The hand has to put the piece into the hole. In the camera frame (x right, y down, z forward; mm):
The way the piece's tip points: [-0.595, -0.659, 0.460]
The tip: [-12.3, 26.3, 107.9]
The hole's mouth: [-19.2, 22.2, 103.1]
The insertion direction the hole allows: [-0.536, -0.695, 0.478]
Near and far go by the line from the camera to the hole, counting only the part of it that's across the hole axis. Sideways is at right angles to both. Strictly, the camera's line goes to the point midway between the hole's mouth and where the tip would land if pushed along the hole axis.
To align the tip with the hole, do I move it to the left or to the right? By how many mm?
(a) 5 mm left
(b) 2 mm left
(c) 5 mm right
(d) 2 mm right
a

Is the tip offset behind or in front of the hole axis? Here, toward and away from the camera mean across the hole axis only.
behind

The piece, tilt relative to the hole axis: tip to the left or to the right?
left
